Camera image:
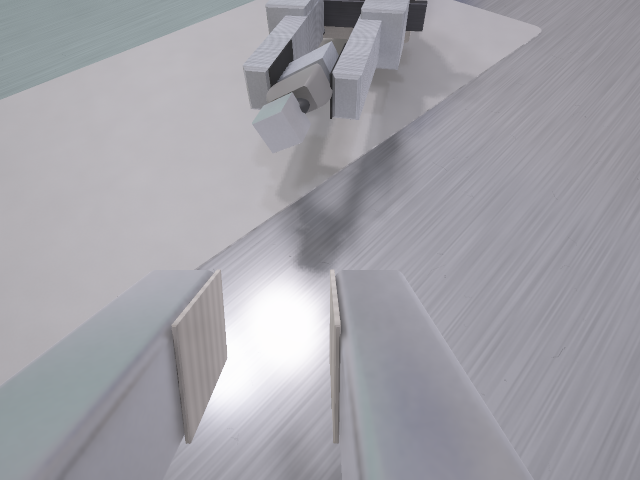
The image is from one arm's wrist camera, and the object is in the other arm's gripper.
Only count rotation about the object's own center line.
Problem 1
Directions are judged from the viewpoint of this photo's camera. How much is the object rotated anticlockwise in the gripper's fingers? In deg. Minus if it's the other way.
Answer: 28.0
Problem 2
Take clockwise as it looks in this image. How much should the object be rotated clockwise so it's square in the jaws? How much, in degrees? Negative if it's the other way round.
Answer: 28.0
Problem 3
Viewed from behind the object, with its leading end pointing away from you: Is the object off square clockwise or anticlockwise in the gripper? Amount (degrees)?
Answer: 28.0° clockwise
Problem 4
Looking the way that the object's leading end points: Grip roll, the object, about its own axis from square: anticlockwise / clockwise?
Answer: Clockwise
